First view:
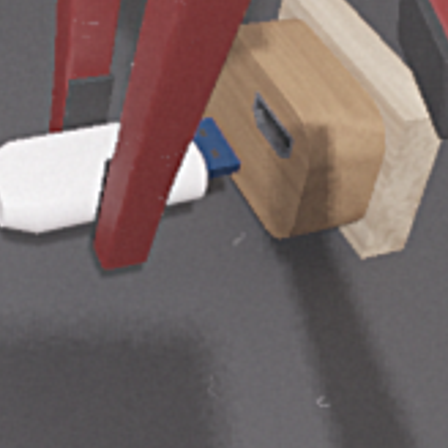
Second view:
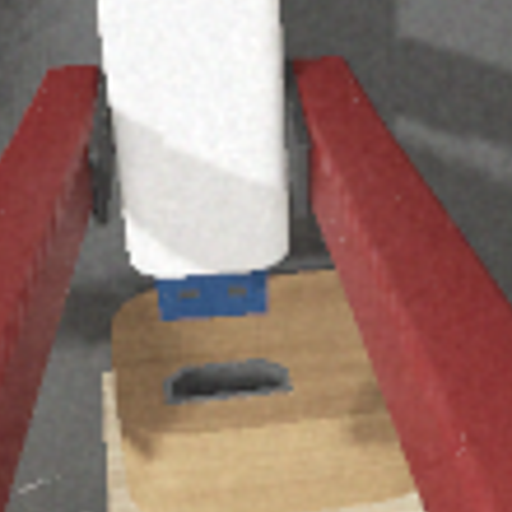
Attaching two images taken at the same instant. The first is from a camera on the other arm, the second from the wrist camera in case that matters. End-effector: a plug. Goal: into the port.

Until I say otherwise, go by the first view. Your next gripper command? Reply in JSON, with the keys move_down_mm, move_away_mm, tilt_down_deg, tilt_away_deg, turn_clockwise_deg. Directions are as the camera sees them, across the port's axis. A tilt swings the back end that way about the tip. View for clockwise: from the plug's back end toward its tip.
{"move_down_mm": -2.2, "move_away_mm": -0.8, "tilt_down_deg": -1, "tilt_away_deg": 1, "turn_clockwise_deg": -5}
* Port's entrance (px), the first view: (271, 128)
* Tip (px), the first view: (225, 147)
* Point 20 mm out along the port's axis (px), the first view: (185, 143)
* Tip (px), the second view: (214, 308)
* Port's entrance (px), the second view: (226, 380)
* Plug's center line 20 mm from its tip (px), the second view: (203, 177)
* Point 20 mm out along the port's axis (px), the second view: (220, 261)
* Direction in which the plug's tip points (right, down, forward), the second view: [0.08, 0.87, 0.48]
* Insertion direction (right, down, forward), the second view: [0.05, 0.88, 0.48]
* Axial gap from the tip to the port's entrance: 11.0 mm
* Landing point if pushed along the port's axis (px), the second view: (217, 371)
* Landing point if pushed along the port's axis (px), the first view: (271, 139)
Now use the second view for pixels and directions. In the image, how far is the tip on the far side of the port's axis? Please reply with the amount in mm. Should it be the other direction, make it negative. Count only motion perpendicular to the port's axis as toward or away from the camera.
+2.1
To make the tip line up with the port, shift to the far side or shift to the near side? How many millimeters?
2.1 mm to the near side
